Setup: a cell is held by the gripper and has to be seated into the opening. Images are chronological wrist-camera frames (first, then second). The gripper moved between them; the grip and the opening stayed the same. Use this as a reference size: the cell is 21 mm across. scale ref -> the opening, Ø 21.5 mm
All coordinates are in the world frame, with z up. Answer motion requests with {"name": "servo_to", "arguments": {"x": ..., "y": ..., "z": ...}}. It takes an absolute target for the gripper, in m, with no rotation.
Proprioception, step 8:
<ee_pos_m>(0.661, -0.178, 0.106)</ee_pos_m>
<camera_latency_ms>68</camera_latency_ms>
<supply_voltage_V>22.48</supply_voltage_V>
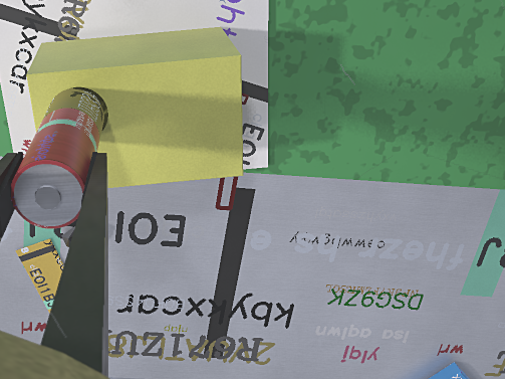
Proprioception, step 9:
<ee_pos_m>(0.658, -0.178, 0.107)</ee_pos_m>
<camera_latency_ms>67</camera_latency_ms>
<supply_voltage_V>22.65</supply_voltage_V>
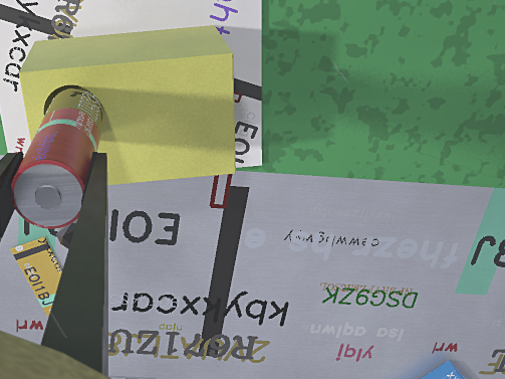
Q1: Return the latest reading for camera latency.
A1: 67 ms

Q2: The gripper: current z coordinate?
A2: 0.107
